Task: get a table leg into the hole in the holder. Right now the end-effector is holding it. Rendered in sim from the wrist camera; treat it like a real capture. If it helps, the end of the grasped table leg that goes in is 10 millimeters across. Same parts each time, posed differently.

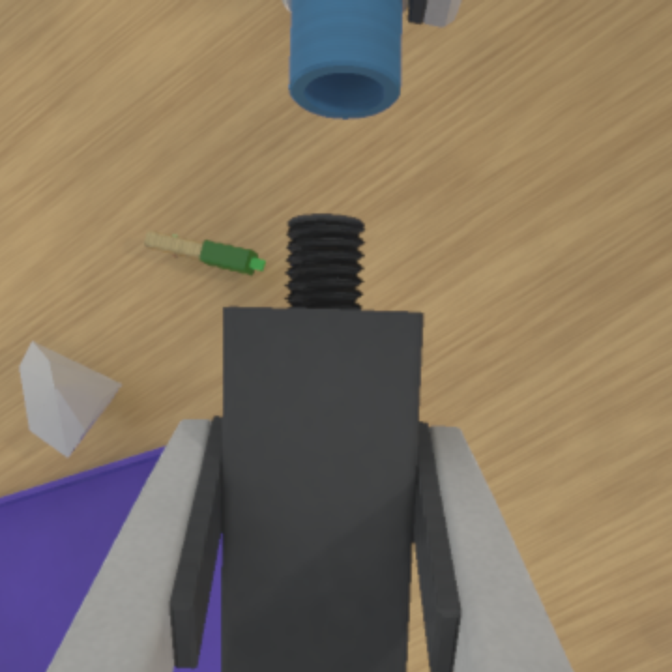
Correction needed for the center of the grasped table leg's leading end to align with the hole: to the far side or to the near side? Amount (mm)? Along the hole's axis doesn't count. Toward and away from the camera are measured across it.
Far side, 4.1 mm
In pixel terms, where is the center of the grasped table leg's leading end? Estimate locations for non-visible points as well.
(326, 221)
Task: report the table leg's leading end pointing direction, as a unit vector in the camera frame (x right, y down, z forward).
[0.03, -1.00, -0.04]

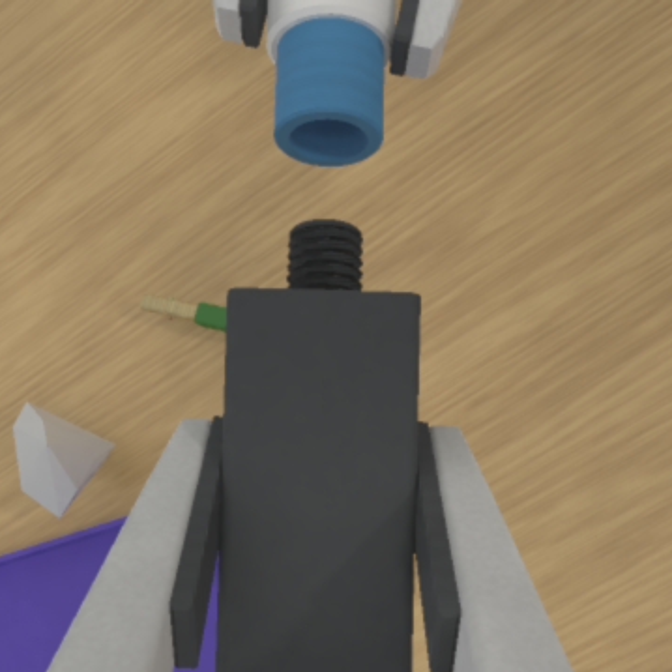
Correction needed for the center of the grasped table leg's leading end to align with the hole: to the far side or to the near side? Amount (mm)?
0.0 mm
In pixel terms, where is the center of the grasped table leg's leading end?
(325, 233)
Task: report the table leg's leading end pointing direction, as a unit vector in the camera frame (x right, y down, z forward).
[0.03, -0.98, 0.19]

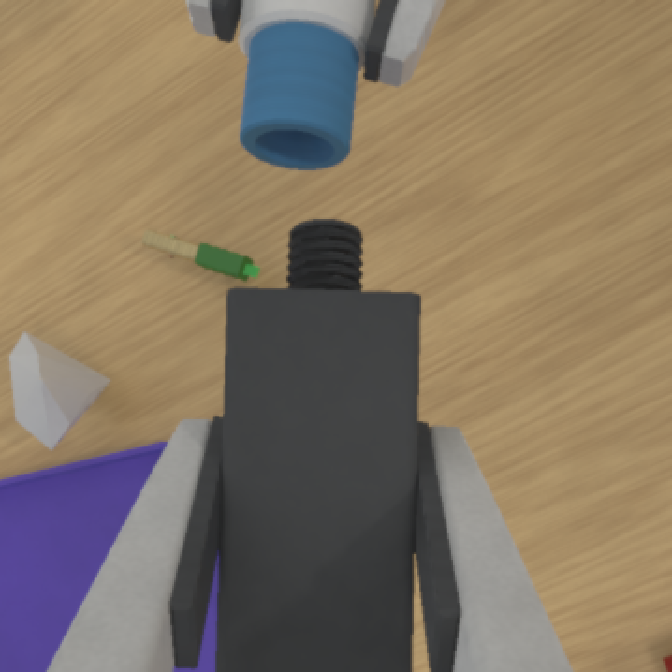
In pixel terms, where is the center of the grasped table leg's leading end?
(325, 233)
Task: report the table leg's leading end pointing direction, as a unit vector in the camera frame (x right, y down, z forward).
[0.03, -0.98, 0.19]

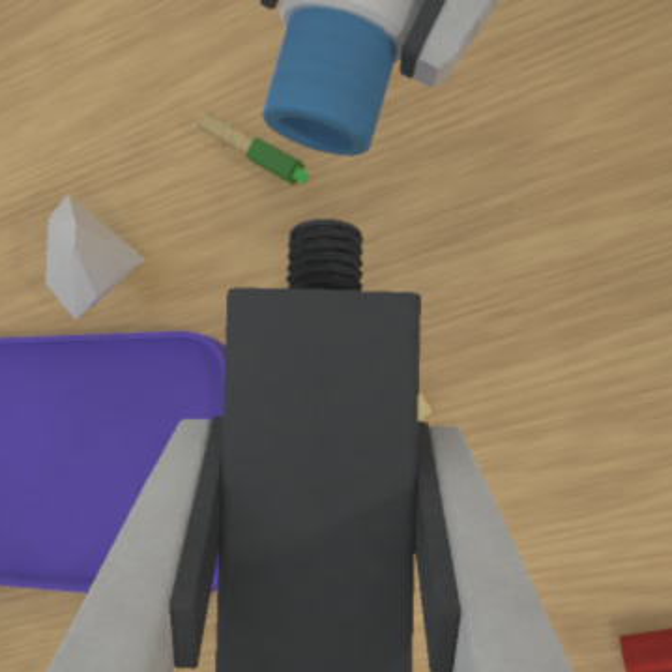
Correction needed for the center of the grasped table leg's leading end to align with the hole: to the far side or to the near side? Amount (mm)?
Far side, 0.9 mm
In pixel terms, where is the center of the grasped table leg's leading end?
(325, 233)
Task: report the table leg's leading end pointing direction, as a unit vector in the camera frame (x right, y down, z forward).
[0.03, -0.98, 0.19]

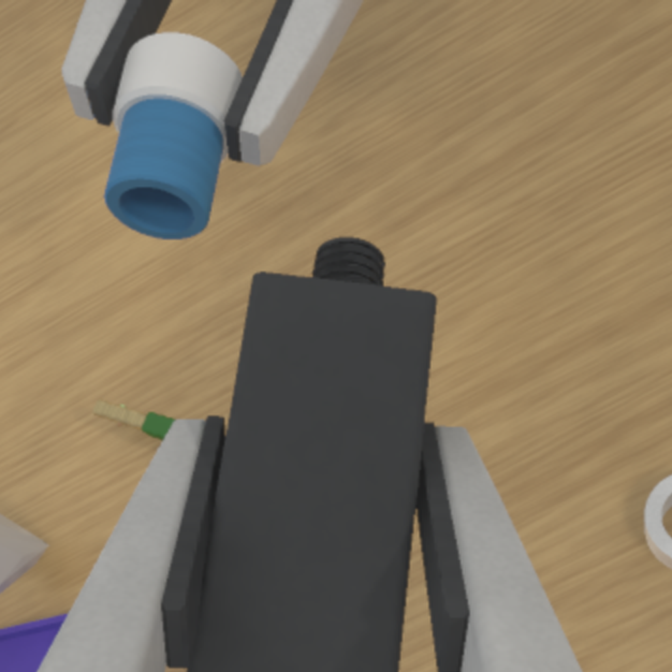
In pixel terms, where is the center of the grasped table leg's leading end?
(350, 257)
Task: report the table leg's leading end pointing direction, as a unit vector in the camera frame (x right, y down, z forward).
[0.12, -0.90, 0.42]

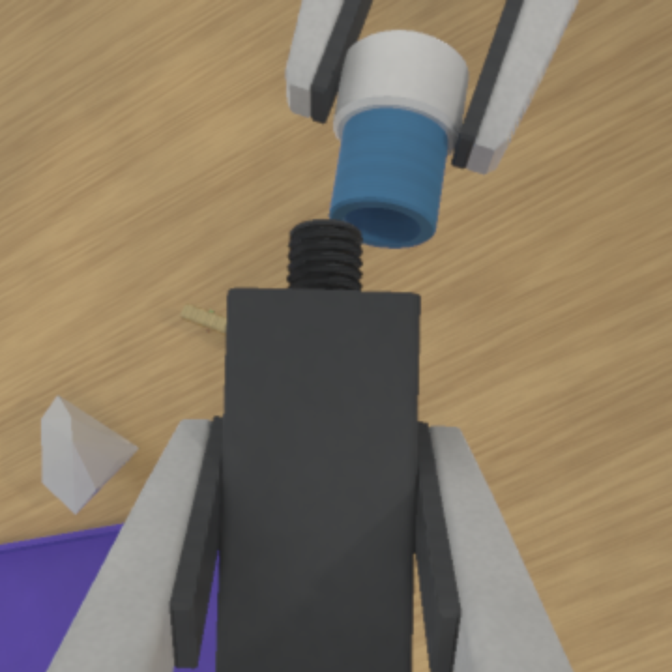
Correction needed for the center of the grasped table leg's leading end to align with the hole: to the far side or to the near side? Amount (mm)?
Far side, 3.3 mm
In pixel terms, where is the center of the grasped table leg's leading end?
(325, 233)
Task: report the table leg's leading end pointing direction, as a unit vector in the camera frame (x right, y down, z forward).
[0.03, -0.98, 0.19]

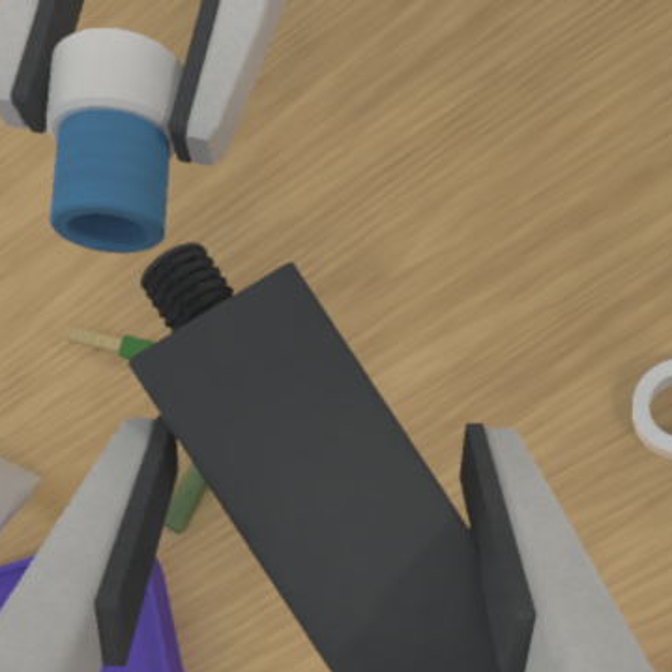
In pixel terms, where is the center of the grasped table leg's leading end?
(171, 265)
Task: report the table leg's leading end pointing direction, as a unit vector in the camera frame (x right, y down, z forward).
[-0.55, -0.82, 0.16]

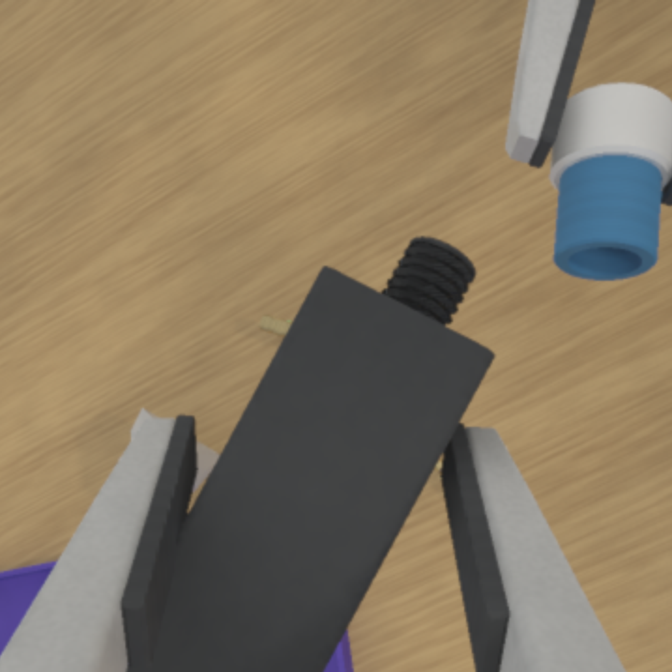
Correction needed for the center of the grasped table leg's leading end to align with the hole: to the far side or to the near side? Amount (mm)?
Far side, 19.4 mm
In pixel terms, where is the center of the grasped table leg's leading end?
(443, 257)
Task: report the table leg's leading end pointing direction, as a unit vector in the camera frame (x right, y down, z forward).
[0.47, -0.87, 0.15]
